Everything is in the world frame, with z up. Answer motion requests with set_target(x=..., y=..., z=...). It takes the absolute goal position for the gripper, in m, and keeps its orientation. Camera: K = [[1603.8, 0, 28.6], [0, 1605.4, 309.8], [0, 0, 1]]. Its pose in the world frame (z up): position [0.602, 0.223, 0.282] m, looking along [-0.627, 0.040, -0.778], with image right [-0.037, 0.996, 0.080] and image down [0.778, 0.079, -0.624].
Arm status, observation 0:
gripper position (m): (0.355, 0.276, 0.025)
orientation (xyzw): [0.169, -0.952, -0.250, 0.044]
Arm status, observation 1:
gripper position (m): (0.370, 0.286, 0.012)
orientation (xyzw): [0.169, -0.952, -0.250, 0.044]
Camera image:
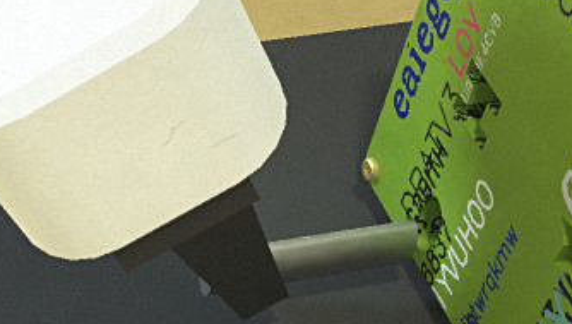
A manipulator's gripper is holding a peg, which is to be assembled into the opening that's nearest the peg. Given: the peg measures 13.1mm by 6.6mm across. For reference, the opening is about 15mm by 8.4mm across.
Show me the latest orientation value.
[0.169, -0.952, -0.250, 0.044]
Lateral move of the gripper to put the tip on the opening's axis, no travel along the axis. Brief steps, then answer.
Now at (0.370, 0.286, 0.012)
Move by (0.000, 0.000, 0.005)
x: 0.370 + 0.000 = 0.370
y: 0.286 + 0.000 = 0.286
z: 0.012 + 0.005 = 0.017
So: set_target(x=0.370, y=0.286, z=0.017)
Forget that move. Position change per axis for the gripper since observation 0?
(0.015, 0.010, -0.013)
